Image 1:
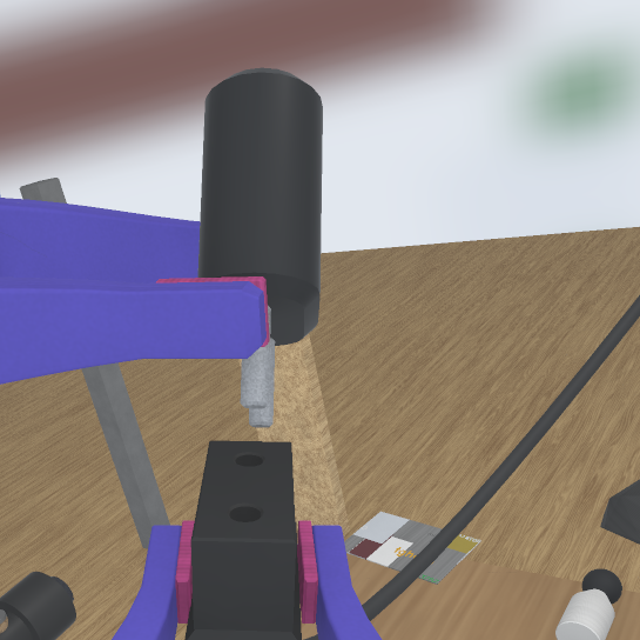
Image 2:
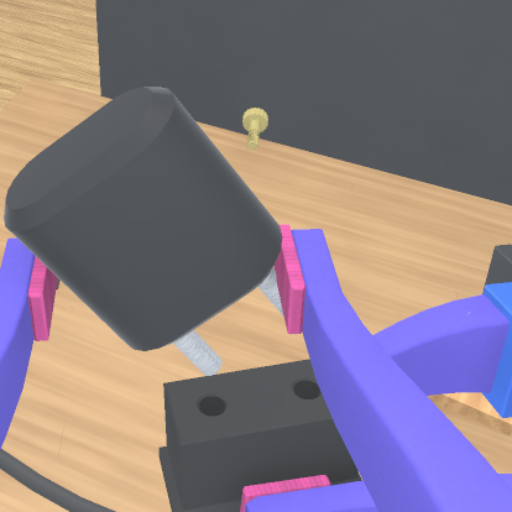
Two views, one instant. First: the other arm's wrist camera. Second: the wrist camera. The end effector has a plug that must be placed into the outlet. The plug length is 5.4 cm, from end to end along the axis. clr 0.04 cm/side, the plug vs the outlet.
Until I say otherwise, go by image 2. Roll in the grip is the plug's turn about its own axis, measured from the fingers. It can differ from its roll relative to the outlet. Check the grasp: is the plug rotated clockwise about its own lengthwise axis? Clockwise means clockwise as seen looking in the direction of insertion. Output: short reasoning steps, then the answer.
Across its tip, its midline runs from (204, 373) to (305, 307)
Square in the fingers, that would run from (203, 366) to (308, 314)
So it's rolled about 9° anticlockwise
Answer: No
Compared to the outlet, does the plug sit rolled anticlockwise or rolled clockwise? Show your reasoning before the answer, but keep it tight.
Across its tip, its midline runs from (204, 373) to (305, 307)
Matched to the outlet, that would run from (205, 375) to (304, 305)
So it's rolled about 3° clockwise
Answer: Clockwise
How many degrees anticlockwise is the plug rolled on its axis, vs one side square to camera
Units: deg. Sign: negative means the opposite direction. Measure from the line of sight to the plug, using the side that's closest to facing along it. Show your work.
Across its tip, its midline runs from (204, 373) to (305, 307)
Square to the camera, that would run from (209, 384) to (298, 298)
So it's rolled about 16° clockwise
Answer: -16
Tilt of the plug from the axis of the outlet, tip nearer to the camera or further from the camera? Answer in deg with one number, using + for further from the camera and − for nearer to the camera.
11
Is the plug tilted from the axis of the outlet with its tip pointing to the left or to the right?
Right
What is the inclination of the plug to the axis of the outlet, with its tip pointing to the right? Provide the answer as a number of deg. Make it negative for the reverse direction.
32
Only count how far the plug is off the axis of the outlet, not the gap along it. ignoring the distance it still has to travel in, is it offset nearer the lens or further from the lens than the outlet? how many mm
further from the lens, 1.4 mm
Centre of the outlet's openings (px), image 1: (247, 483)
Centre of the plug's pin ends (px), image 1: (257, 417)
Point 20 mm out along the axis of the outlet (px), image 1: (247, 375)
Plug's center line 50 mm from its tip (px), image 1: (265, 139)
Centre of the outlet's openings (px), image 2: (260, 396)
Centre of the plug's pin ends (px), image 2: (254, 340)
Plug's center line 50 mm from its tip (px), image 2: (91, 162)
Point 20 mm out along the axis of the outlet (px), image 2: (261, 313)
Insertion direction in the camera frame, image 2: [0.05, 0.91, 0.42]
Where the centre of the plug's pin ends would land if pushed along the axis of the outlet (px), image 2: (254, 390)
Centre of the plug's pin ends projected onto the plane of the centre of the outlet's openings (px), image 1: (257, 482)
